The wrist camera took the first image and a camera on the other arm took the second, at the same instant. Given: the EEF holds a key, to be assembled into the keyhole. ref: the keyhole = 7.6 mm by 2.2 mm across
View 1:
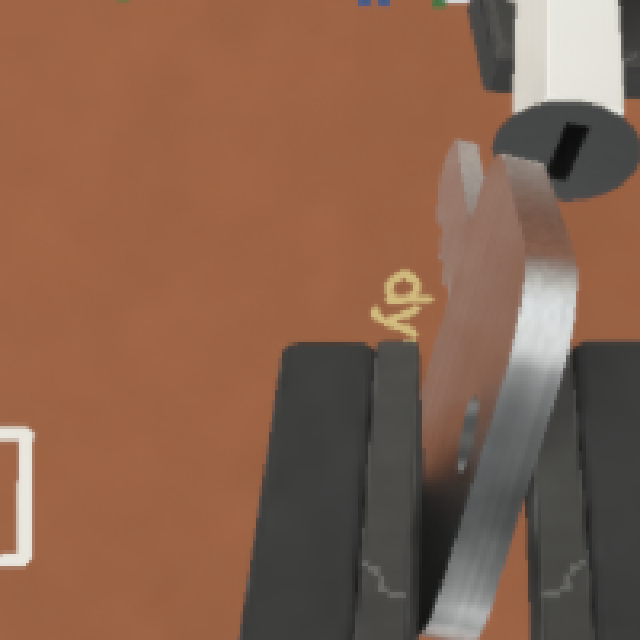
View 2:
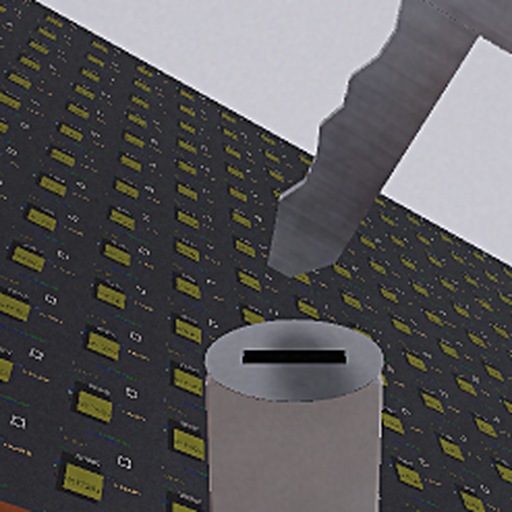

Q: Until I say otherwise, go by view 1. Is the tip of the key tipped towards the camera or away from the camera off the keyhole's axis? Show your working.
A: If it were straight, the key would be seen about 50° from end-on
It's seen about 20° from end-on
Its rear end leans 50 - 20 = 30° towards the camera, so its tip points away from the camera
So: Away
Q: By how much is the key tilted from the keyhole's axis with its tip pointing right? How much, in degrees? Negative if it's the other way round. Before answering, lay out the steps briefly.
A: Tip at [453, 169]
30 mm back along its center line: [477, 332]
If it were straight, that would be at [428, 508]
The difference has a component of 46.9 px right
At about 15.02 px/mm, that's 46.9 / 15.02 = 3.1 mm
Its rear end leans asin(3.1 / 30) = 6° that way, so its tip points left
So: -6
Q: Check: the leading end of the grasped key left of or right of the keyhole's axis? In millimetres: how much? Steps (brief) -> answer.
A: Tip at [453, 169], keyhole at [566, 152]
Gap along the axis ≈ 3.4 mm
Pushed straight in, it lands at [455, 140]
Its miss has a component of 111.4 px left
Scale that way ≈ 11.26 px/mm
Offset = 111.4 / 11.26 = 9.9 mm
So: 9.9 mm left
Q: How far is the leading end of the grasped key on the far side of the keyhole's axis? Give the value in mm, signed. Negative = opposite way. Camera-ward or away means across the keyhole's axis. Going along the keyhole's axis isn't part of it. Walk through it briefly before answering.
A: View 1: tip at [453, 169], keyhole at [566, 152]
View 2: tip at [279, 267], keyhole at [294, 357]
Let g be the gap along the axis, d the offset away from view 1's camera, and s the offset to the right in view 1
s ≈ -9.9 mm
In view 1 it looks 1.5 mm out along the axis: 0.75 g + 0.66 d + 0.04 s = 1.5
In view 2 it looks -1.3 mm across the axis (right is positive): -0.97 d + 0.23 s = -1.3
Solving: g = 3.4 mm, d = -1.0 mm
So: -1.0
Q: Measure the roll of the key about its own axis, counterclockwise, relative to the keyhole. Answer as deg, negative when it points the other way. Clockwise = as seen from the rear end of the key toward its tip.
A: -2
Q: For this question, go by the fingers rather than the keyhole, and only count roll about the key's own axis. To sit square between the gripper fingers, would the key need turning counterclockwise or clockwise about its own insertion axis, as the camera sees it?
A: Counterclockwise
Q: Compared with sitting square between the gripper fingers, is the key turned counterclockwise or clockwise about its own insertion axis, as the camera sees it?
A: Clockwise
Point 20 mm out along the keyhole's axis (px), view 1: [569, 350]
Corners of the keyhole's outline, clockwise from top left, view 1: [566, 121], [590, 126], [566, 181], [543, 176]
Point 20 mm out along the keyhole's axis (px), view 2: [294, 87]
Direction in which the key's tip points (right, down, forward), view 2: [-0.50, 0.82, 0.28]
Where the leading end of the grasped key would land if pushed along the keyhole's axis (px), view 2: [279, 304]
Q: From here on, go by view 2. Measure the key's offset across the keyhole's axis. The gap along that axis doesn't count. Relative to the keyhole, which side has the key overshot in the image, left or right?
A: Left
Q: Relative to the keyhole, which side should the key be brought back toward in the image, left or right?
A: Right
